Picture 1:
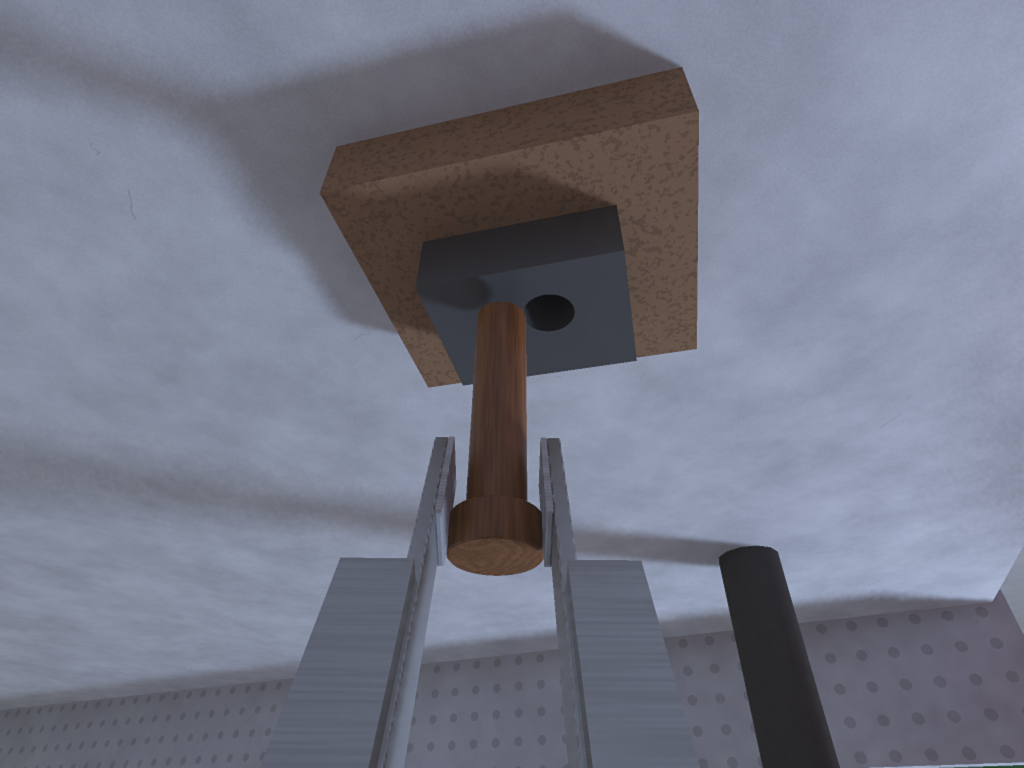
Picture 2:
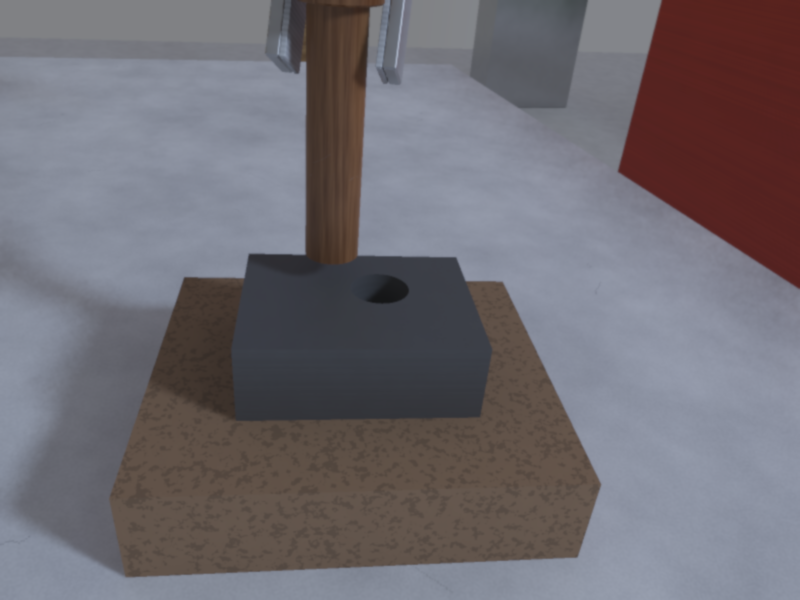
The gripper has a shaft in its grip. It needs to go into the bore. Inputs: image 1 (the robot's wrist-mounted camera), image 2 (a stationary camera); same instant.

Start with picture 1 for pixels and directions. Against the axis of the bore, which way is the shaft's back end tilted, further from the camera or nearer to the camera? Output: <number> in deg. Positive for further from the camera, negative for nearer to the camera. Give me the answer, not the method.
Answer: 0
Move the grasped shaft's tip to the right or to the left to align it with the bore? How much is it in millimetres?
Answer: right, 16.1 mm
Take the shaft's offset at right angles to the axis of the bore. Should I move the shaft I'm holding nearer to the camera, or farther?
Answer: I should move it farther.
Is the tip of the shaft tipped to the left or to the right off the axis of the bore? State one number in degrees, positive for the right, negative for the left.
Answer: 0
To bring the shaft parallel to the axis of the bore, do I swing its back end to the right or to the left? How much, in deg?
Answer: 0 degrees
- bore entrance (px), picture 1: x=548, y=313
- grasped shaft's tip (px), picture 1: x=501, y=319
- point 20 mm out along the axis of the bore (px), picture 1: x=550, y=356
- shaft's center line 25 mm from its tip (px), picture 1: x=500, y=377
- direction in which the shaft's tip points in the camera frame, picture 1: [0.01, -0.78, 0.62]
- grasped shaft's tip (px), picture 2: x=331, y=252
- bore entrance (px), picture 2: x=379, y=288
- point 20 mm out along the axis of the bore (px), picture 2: x=383, y=229
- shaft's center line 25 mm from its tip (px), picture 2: x=333, y=175
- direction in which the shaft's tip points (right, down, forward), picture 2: [-0.08, 0.86, 0.51]
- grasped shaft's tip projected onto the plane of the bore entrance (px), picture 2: x=331, y=274
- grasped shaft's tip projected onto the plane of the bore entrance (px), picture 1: x=502, y=302
